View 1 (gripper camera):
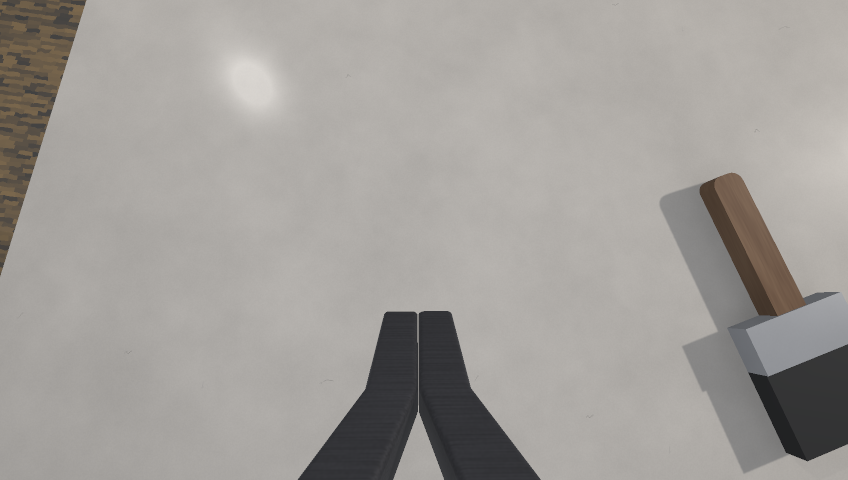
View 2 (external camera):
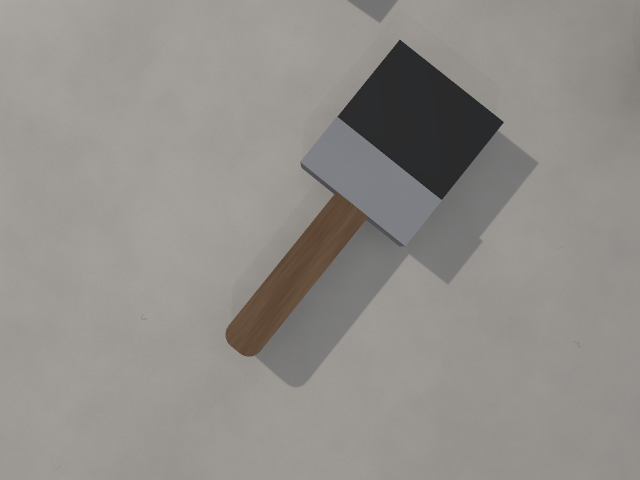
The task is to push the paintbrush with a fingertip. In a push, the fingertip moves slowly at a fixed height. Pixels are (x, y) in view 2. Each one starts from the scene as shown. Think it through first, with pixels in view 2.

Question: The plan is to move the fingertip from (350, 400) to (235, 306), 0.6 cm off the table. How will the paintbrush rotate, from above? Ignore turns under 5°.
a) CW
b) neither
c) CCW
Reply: Center of mass: (365, 187)
Looking along the push, its line passes 8.0 cm left of the center of mass.
Pushing on the left turns it clockwise.
Answer: a

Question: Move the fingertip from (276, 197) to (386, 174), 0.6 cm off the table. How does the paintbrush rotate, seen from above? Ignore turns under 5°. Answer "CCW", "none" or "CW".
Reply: Center of mass: (365, 187)
Looking along the push, its line passes 0.4 cm left of the center of mass.
The fingertip meets that side 39° from head-on, so it slides along it, and the force ends up left of the center of mass.
That turns it clockwise.
Answer: CW
